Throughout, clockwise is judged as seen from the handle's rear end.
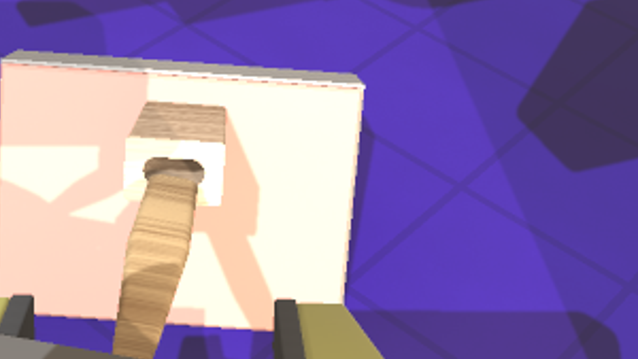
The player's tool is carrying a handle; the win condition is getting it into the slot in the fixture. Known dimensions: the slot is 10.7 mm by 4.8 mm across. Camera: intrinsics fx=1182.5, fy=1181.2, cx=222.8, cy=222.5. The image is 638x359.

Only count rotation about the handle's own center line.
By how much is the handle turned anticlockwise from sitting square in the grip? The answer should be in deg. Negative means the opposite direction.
-9
